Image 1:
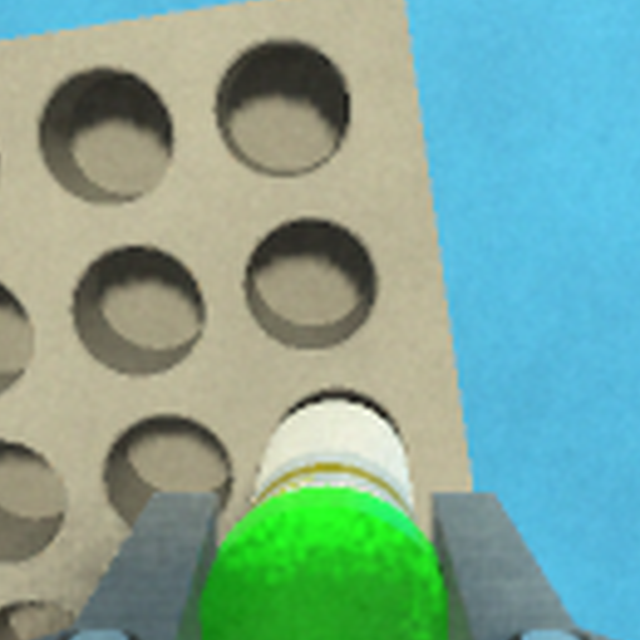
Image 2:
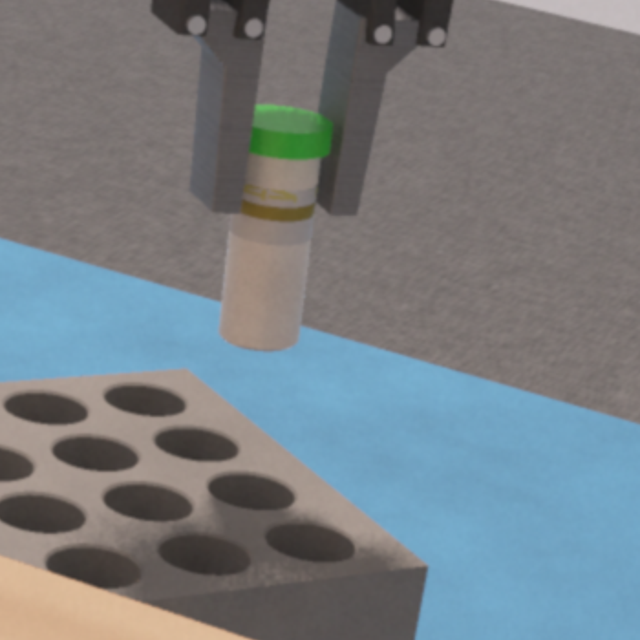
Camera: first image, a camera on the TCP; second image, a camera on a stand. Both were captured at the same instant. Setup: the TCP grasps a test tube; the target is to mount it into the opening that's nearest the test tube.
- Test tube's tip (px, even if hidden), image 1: [334, 470]
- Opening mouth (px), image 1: [337, 454]
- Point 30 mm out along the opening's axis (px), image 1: [339, 507]
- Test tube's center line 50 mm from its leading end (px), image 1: [327, 592]
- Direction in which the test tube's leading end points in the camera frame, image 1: [0.03, -0.14, 0.99]
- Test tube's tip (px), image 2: [258, 338]
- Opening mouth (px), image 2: [251, 490]
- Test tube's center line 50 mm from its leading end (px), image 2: [278, 157]
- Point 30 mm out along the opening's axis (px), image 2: [267, 387]
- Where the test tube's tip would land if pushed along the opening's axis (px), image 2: [237, 476]
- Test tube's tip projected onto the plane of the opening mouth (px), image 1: [333, 405]
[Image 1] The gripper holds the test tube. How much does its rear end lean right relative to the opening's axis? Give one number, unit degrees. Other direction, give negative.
-1
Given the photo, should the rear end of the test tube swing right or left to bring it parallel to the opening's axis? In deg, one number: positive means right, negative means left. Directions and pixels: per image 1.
1
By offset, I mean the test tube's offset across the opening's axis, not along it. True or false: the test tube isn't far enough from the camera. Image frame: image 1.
True
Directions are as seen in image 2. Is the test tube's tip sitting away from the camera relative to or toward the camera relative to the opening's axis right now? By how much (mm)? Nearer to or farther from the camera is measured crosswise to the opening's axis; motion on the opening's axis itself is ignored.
Away, 8 mm
